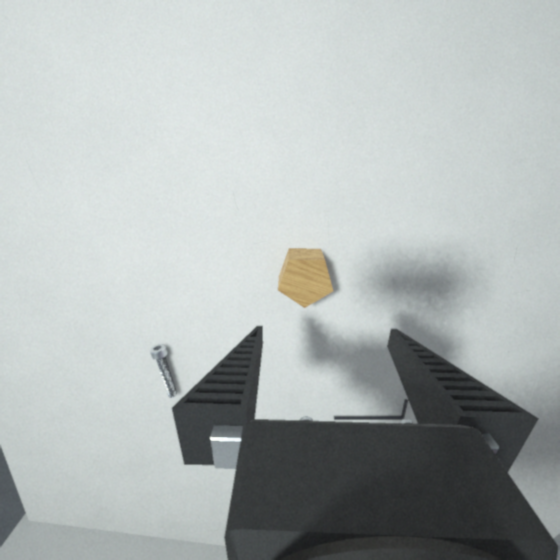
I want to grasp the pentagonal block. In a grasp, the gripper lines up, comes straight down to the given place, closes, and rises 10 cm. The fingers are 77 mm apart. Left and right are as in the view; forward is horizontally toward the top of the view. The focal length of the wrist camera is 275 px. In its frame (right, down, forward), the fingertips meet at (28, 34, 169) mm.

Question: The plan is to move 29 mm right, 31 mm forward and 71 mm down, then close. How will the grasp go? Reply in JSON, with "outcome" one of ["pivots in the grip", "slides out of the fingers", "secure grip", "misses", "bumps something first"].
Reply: {"outcome": "bumps something first"}

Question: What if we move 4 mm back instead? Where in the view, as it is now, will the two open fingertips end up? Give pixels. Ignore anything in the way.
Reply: (263, 339) and (387, 342)

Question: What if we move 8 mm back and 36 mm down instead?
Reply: (267, 314) and (371, 316)

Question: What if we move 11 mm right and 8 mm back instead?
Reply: (280, 345) and (404, 348)

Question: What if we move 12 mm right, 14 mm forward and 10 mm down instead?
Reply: (282, 306) and (406, 309)

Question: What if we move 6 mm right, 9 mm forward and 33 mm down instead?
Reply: (275, 297) and (384, 299)

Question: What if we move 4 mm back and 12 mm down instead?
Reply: (265, 328) and (382, 331)

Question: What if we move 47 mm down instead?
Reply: (268, 298) and (368, 300)
